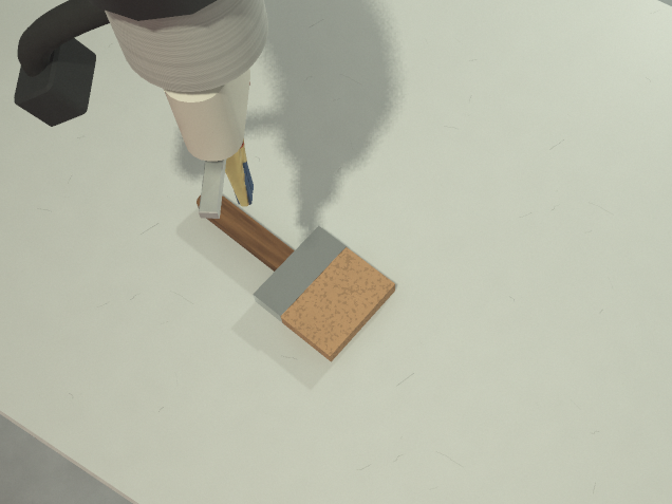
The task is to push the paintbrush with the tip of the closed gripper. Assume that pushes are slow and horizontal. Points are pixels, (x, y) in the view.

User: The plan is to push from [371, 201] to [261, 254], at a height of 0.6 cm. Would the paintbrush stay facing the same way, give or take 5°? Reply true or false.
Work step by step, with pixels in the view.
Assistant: In the view, it goes mostly left.
The center of mass is at [299, 273].
The push's line passes above the center of mass.
Pushing left, above the center of mass, turns it counterclockwise.
Answer: false
